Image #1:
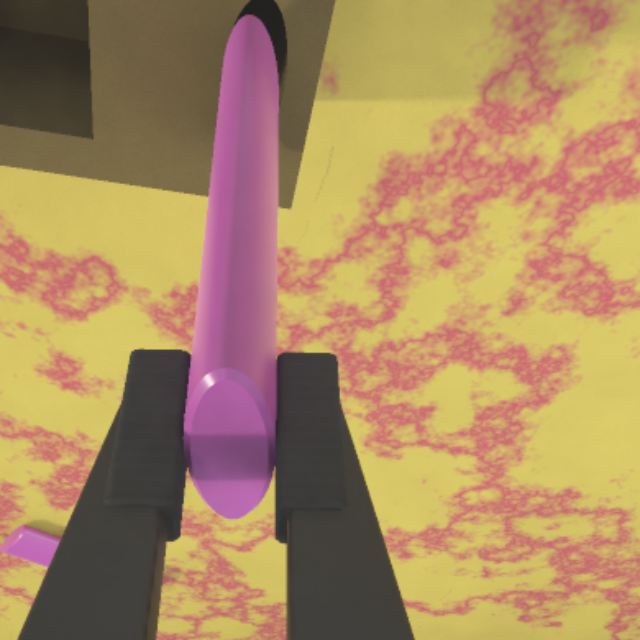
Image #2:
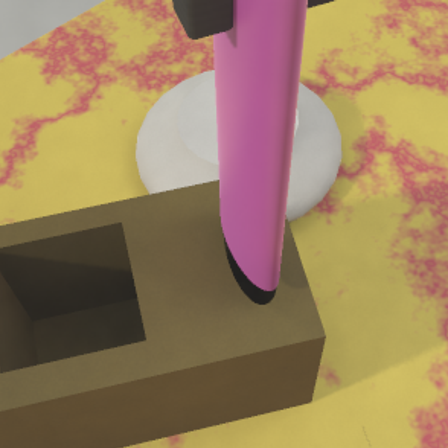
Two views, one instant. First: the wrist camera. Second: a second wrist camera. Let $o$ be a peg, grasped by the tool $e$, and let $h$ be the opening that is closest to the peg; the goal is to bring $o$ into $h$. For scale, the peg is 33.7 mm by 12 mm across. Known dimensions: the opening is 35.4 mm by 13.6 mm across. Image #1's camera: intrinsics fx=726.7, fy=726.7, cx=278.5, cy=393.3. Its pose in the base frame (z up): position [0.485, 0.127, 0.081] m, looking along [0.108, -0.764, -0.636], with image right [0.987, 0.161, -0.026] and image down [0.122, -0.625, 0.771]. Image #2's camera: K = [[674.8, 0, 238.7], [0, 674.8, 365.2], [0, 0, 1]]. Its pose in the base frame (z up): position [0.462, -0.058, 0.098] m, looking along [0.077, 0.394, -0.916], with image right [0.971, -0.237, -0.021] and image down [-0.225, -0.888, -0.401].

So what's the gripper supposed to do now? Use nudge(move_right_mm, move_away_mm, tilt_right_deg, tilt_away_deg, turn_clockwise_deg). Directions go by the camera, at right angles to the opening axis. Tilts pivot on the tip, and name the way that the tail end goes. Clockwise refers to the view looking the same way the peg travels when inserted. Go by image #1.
nudge(0.3, -0.5, -1, 0, 8)
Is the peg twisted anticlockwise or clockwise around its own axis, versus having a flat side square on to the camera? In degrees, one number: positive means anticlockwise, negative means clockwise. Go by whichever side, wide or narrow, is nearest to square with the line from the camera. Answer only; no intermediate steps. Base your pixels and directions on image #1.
3
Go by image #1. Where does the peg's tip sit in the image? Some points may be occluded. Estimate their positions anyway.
(250, 95)
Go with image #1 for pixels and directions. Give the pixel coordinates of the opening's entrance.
(253, 80)
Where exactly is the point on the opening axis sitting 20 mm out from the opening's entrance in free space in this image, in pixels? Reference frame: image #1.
(248, 130)
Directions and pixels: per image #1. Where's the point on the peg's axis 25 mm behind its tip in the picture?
(246, 162)
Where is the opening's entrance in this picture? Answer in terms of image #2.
(249, 253)
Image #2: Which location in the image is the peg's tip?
(249, 244)
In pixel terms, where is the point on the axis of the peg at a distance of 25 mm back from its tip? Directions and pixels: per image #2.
(250, 187)
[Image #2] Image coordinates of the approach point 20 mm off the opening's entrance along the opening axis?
(249, 211)
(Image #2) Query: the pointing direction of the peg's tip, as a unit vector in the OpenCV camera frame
[0.00, 0.41, 0.91]
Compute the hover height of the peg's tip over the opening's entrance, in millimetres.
5.4
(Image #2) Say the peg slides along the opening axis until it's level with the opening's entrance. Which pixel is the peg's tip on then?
(249, 255)
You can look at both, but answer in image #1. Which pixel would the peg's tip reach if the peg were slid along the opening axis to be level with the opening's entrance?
(251, 82)
